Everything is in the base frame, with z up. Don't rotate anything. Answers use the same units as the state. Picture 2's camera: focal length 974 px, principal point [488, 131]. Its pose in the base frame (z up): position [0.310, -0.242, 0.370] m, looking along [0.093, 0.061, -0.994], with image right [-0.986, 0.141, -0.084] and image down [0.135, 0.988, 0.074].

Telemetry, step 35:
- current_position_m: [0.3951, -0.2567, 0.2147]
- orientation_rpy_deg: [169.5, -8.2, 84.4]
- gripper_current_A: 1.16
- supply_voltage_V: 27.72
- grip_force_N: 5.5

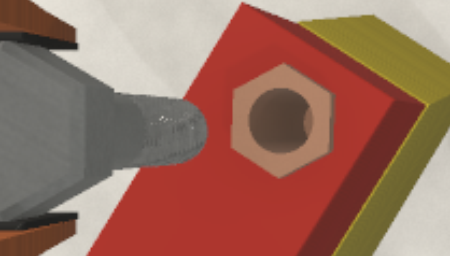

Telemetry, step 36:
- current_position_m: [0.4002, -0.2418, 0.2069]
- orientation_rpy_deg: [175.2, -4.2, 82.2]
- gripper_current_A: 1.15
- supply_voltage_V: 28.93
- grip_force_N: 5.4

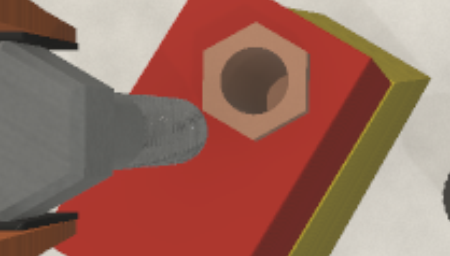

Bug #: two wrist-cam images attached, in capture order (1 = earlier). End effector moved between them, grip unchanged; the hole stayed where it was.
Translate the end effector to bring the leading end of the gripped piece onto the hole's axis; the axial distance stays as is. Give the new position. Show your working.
Now at [0.4002, -0.2418, 0.2069]
Move by [-0.0195, -0.0097, -0.0034]
x: 0.4002 - 0.0195 = 0.3807
y: -0.2418 - 0.0097 = -0.2515
z: 0.2069 - 0.0034 = 0.2035
Answer: [0.3807, -0.2515, 0.2035]

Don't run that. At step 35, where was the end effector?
[0.3951, -0.2567, 0.2147]

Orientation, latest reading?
[175.2, -4.2, 82.2]
